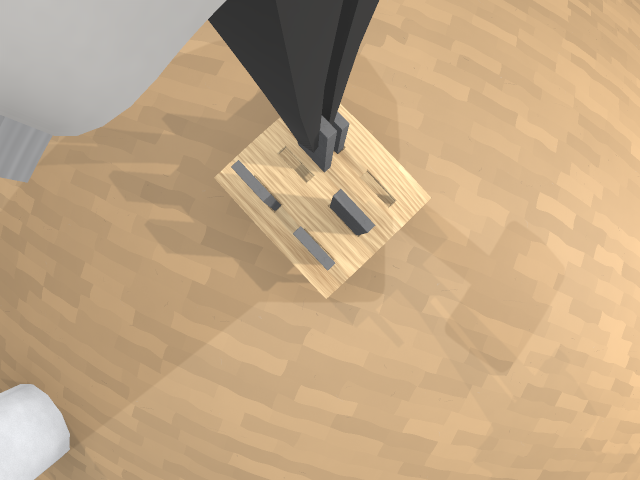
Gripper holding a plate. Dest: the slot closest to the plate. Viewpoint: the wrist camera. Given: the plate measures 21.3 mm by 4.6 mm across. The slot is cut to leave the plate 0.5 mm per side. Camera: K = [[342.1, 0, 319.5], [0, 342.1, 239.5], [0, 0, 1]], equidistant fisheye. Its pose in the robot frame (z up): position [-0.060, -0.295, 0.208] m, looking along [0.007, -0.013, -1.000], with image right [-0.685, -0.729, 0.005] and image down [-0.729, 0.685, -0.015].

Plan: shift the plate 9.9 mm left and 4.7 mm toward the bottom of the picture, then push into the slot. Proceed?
Yes. It's already straight, so go ahead.

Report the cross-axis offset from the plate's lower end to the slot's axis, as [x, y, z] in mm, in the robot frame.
[3.4, 10.4, 0.0]

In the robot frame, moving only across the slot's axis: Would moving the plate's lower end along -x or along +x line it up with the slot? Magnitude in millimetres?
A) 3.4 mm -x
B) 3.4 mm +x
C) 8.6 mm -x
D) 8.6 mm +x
B

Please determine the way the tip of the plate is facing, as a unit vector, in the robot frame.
[0.01, -0.01, -1.00]

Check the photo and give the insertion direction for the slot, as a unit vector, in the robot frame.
[0.00, 0.00, -1.00]

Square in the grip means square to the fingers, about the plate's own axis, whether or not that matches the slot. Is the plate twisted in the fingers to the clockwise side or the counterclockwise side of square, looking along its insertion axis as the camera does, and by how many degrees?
the clockwise side, 13 degrees
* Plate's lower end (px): [314, 155]
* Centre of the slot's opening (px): [295, 164]
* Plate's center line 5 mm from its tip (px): [314, 153]
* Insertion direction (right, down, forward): [0.00, 0.01, 1.00]
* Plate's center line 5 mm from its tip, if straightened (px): [314, 153]
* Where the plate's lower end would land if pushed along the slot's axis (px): [314, 155]
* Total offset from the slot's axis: 10.9 mm
